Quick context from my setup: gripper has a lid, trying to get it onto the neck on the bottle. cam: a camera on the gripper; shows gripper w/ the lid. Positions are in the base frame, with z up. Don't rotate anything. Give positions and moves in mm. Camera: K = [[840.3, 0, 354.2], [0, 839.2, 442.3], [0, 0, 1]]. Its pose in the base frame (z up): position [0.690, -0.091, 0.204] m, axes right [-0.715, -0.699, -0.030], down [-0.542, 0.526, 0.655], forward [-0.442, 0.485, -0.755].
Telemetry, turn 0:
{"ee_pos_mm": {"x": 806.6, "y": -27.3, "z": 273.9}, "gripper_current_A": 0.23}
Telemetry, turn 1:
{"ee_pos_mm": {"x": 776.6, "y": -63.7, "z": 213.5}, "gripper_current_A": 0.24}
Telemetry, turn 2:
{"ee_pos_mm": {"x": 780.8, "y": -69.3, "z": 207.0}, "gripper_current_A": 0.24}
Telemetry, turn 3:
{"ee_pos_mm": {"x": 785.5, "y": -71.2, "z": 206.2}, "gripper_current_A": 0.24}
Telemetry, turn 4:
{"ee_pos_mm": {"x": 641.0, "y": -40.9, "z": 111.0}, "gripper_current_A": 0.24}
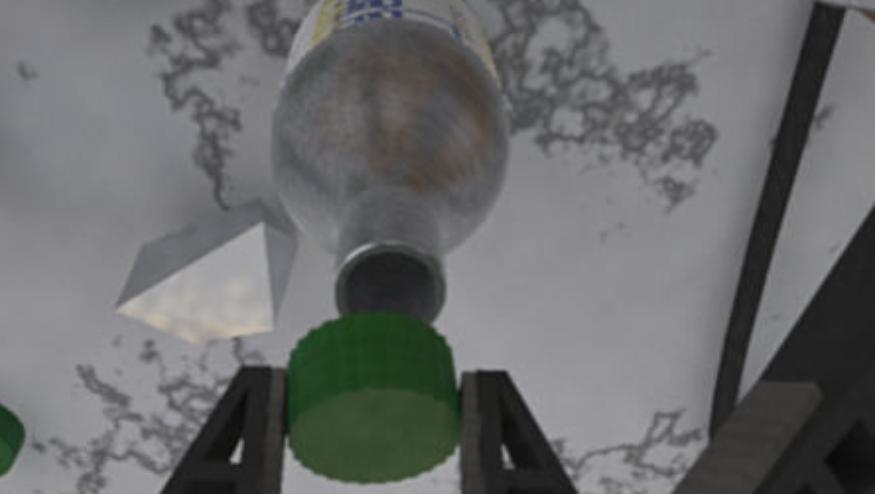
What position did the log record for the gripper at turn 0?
{"x": 806.6, "y": -27.3, "z": 273.9}
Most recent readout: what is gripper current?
0.24 A
